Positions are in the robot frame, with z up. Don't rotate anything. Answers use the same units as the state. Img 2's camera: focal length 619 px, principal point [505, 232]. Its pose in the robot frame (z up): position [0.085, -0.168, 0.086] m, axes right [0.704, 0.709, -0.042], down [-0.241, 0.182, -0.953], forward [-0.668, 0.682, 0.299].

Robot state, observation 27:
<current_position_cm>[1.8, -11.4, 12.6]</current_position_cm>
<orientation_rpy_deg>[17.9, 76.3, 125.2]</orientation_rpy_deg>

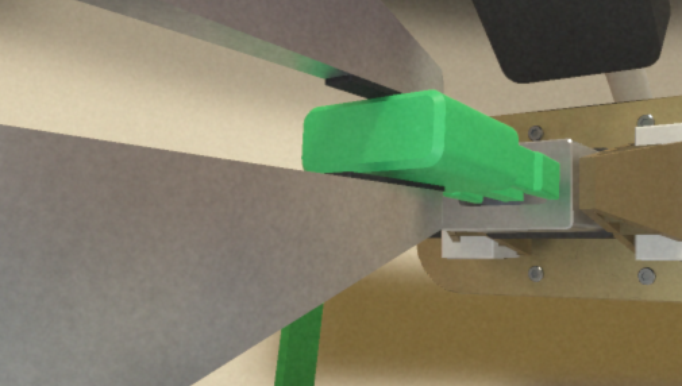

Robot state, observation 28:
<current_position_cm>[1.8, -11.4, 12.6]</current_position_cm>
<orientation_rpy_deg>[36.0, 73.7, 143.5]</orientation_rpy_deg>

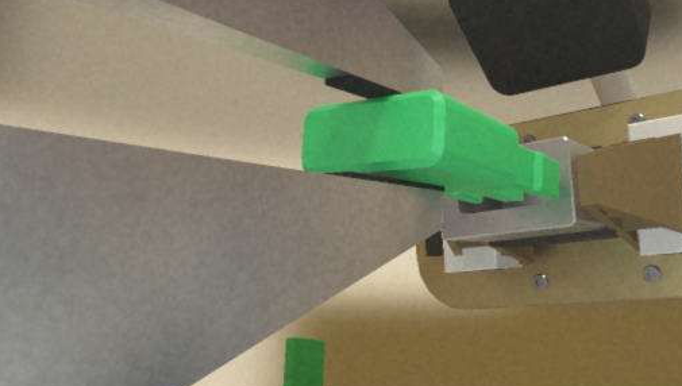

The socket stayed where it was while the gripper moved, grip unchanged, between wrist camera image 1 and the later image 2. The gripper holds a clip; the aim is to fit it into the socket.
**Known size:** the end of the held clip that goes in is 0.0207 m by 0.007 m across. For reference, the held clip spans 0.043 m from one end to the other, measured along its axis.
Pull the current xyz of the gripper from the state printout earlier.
[1.8, -11.4, 12.6]
